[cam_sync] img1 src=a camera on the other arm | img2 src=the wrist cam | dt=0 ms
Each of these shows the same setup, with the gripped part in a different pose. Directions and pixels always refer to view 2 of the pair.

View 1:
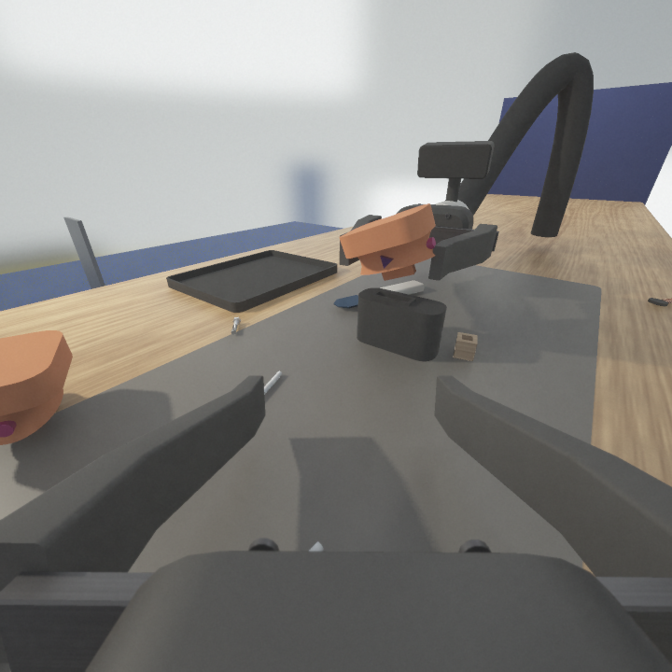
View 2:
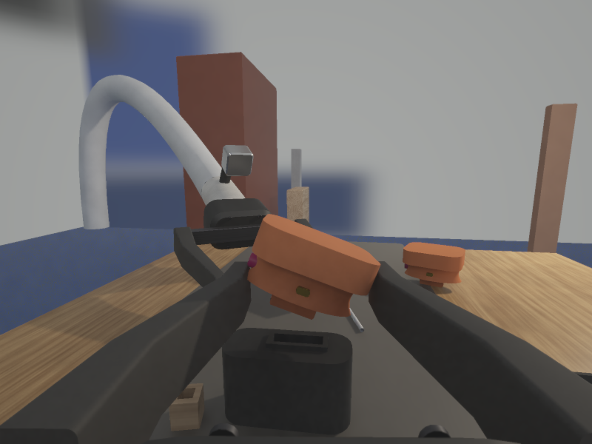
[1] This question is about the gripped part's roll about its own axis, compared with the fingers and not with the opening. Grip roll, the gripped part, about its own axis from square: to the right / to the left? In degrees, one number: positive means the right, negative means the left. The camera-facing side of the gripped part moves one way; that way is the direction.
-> 1

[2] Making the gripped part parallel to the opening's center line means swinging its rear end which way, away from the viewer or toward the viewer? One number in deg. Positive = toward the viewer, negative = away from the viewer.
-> 3
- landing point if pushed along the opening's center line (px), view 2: (291, 338)
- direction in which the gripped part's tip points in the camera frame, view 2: [-0.36, 0.93, 0.11]

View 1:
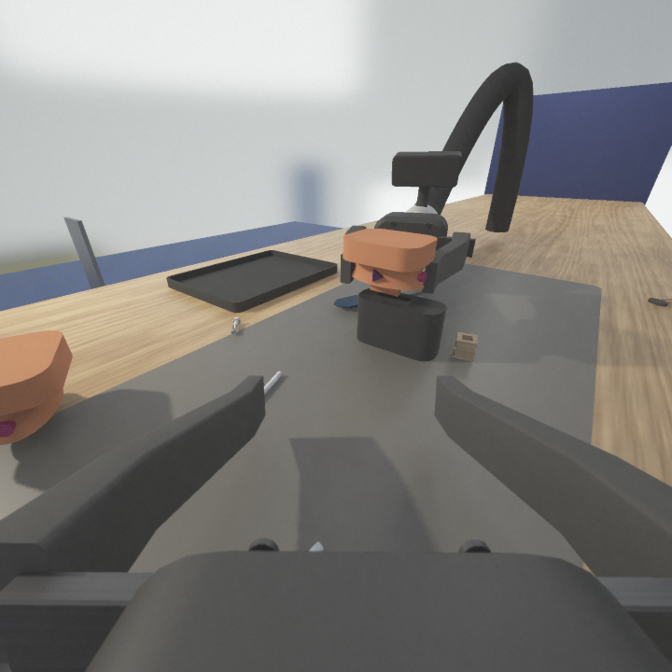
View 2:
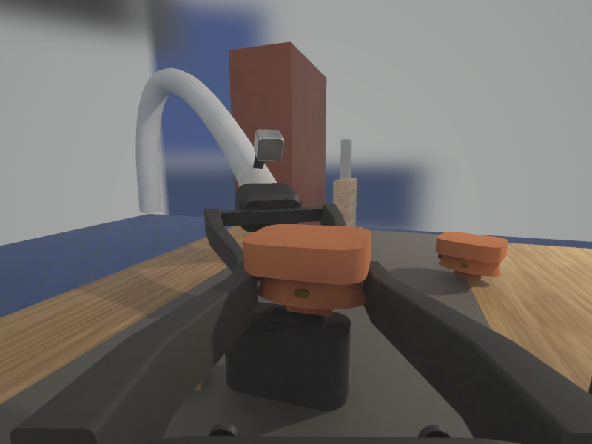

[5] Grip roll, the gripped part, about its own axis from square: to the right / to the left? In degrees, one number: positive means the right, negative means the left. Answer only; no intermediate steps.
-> -16

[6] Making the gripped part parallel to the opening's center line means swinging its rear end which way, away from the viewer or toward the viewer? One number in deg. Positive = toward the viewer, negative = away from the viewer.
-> 1
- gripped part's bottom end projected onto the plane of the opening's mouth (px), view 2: (309, 315)
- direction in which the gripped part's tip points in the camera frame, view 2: [0.02, 0.98, 0.19]

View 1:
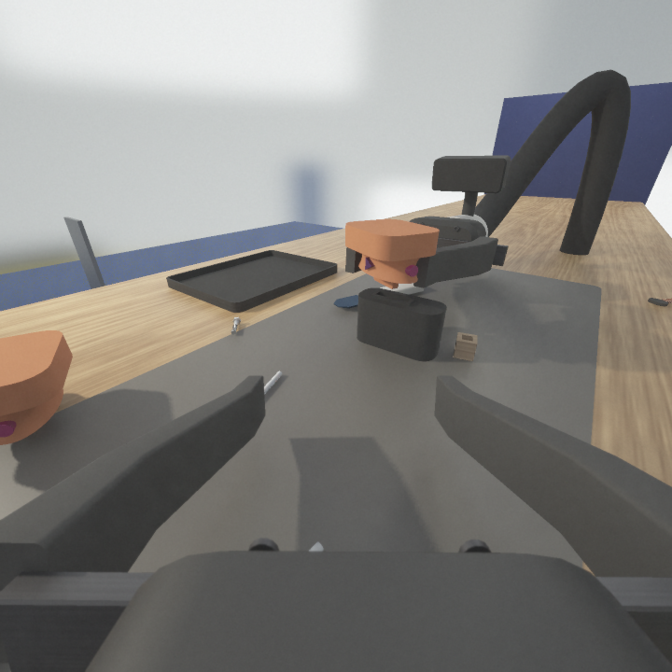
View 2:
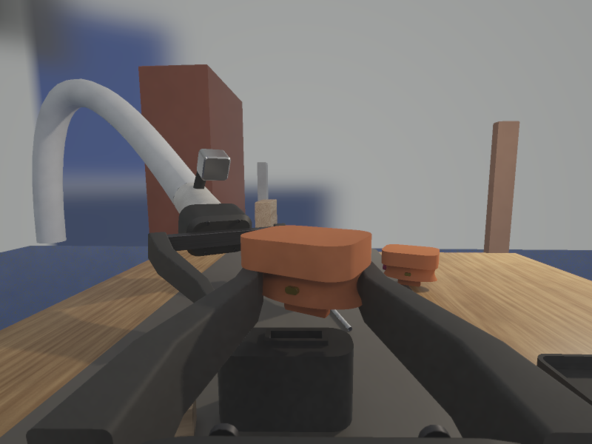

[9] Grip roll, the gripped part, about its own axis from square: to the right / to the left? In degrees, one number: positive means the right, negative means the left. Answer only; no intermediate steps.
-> -28

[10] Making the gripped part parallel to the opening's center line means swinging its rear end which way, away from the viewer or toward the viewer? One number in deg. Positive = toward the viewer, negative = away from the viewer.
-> 0
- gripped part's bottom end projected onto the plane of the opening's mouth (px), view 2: (306, 330)
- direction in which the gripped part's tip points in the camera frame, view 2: [0.00, 0.99, 0.13]
